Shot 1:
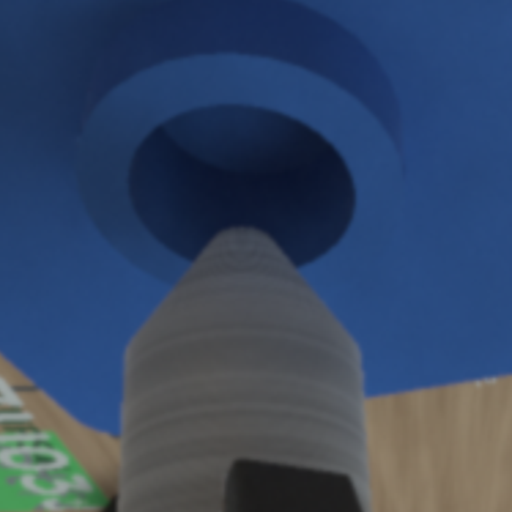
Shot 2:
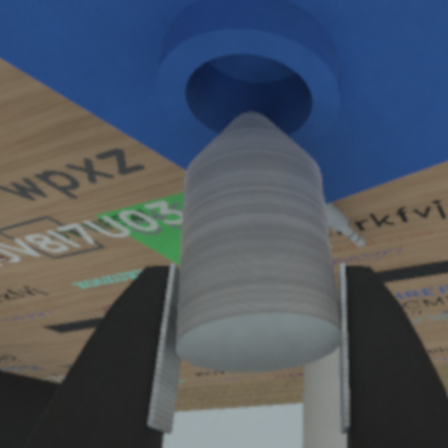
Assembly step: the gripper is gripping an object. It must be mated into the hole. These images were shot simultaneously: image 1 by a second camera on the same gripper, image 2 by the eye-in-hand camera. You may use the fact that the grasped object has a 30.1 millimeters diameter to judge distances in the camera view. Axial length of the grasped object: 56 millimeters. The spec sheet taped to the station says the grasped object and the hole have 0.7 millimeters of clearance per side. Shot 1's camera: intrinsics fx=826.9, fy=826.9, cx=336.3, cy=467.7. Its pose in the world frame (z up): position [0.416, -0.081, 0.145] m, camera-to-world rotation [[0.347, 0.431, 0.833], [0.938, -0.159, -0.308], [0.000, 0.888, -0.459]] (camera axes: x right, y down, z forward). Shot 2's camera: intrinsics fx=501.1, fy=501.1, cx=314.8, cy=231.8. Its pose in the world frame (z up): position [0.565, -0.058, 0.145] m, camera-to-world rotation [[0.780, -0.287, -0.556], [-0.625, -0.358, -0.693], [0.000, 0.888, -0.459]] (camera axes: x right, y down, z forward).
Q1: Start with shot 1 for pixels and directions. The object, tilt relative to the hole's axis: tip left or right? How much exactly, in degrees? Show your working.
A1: Tip at [243, 247]
30 mm back along its center line: [246, 451]
If it were straight, that would be at [230, 439]
The difference has a component of 17.1 px right
At about 8.25 px/mm, that's 17.1 / 8.25 = 2.1 mm
Its tail end leans asin(2.1 / 30) = 4° that way, so its tip points left
Final answer: 4° left
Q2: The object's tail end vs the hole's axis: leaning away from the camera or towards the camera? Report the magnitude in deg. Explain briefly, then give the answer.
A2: If it were straight, the object would be seen about 48° from end-on
It's seen about 55° from end-on
Its tail end leans 55 - 48 = 7° away from the camera, so its tip points towards the camera
Final answer: 7° away
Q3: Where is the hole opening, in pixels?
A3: [243, 199]
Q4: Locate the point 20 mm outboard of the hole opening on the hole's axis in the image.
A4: [235, 314]
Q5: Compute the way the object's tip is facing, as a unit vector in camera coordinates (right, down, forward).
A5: [-0.05, -0.94, 0.35]
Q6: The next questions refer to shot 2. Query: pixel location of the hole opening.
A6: [249, 102]
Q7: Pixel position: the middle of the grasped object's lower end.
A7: [251, 125]
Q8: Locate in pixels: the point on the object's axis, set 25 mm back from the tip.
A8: [255, 209]
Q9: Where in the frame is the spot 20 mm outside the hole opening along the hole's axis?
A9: [244, 169]
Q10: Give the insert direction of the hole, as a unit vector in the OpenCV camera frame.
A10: [0.00, -0.89, 0.46]
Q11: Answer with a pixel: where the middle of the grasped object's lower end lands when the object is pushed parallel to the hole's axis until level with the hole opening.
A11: [253, 101]
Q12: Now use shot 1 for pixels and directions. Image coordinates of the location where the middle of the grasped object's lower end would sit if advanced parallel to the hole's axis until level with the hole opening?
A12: [245, 205]
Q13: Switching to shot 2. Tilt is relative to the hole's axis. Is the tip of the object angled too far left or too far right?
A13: Too far left
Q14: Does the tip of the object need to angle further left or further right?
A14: Further right
